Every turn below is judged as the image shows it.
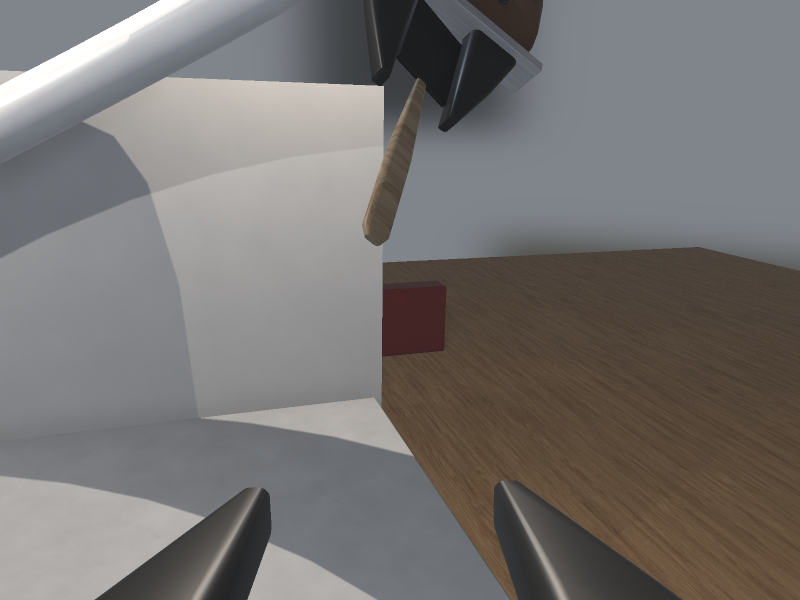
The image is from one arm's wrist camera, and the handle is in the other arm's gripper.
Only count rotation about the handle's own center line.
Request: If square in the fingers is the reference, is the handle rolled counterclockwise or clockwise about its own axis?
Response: Clockwise
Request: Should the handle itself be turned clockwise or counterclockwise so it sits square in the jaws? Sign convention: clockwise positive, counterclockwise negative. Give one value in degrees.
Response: -12.9
